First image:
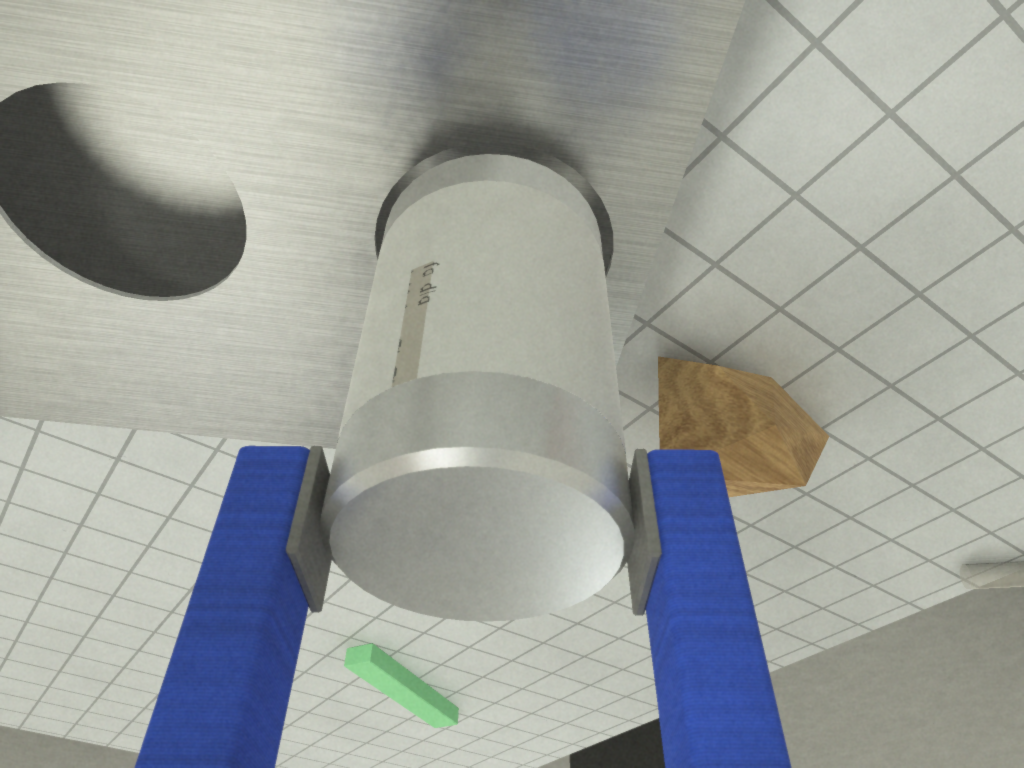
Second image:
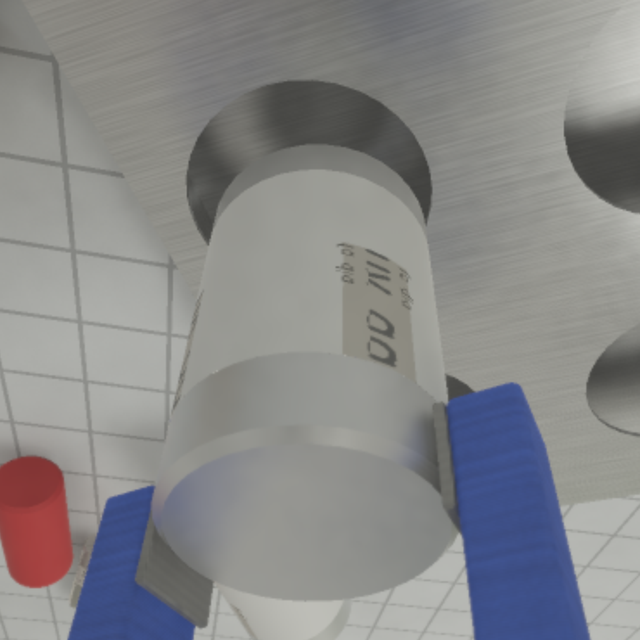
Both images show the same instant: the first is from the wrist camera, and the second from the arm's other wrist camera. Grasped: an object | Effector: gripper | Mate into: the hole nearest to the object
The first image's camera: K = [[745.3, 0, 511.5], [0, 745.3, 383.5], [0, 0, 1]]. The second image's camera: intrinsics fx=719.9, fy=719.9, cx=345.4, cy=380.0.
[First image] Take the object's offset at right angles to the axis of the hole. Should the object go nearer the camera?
No
